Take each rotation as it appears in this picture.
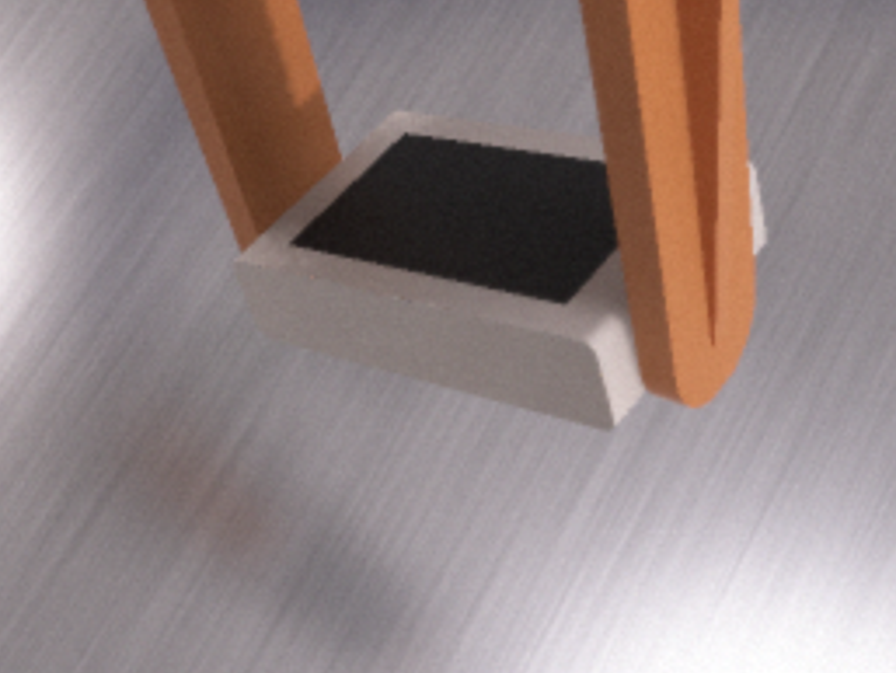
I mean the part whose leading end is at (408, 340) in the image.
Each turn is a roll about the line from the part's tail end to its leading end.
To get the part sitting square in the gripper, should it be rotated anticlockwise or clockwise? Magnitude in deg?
clockwise, 5 degrees
